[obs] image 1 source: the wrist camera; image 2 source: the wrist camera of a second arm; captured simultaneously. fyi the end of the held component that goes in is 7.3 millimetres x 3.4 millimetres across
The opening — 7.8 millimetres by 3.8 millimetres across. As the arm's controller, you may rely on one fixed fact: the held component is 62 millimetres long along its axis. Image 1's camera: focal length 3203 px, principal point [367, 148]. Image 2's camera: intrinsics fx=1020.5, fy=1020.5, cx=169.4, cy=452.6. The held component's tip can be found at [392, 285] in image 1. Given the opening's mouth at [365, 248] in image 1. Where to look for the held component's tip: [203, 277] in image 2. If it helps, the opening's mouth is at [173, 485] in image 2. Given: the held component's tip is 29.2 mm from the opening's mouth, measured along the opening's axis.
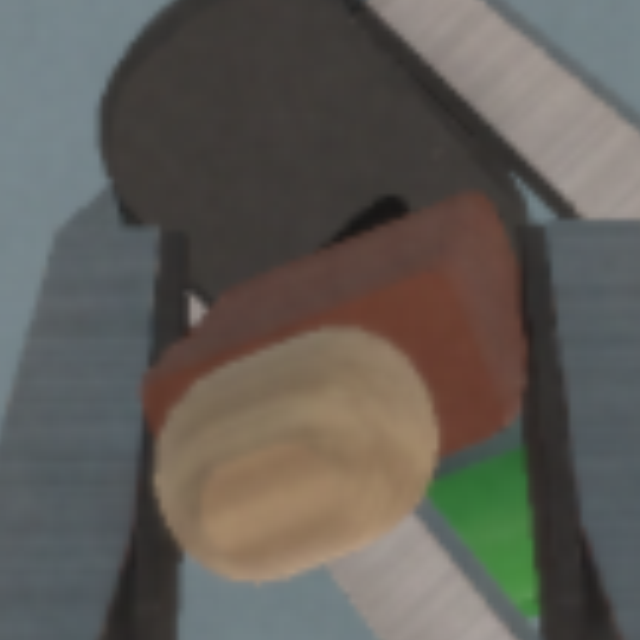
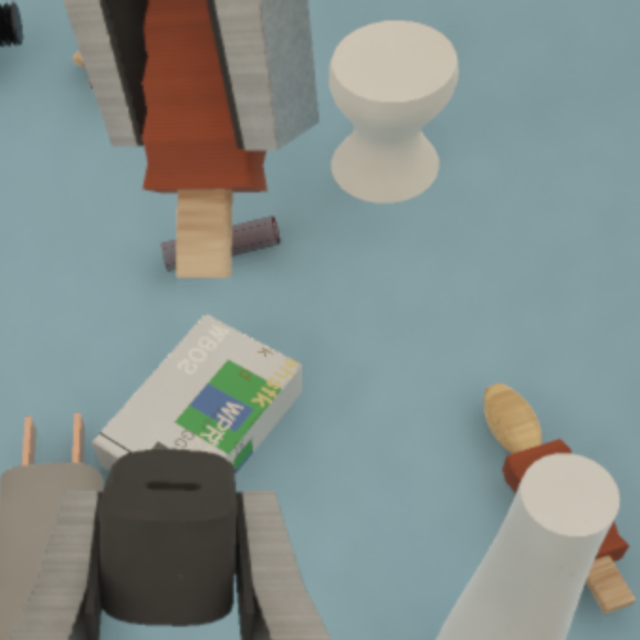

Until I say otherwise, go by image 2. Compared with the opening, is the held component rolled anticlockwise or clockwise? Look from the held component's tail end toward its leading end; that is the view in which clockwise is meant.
Clockwise
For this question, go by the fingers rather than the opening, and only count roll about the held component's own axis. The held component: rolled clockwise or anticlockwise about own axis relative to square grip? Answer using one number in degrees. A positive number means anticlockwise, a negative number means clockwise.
22
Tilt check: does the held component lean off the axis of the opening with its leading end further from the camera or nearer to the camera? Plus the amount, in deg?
Nearer, 6°
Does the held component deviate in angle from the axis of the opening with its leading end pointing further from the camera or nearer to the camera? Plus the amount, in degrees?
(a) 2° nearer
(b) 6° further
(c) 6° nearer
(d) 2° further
c
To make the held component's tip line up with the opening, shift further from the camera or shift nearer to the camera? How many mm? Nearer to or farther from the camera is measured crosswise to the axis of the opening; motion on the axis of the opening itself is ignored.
Nearer, 1.4 mm
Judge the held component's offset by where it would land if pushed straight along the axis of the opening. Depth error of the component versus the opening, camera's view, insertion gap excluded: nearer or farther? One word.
farther
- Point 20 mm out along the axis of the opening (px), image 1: [362, 313]
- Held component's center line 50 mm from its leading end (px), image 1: [302, 443]
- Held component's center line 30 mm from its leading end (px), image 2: [207, 43]
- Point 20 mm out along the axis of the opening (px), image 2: [174, 346]
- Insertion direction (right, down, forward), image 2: [-0.01, 0.96, 0.28]
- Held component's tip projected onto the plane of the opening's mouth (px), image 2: [199, 482]
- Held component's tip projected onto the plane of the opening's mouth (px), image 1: [392, 194]
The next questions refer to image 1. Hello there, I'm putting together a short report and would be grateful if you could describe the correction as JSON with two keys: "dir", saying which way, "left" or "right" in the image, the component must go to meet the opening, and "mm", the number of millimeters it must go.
{"dir": "left", "mm": 1.8}
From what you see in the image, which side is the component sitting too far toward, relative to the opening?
The right
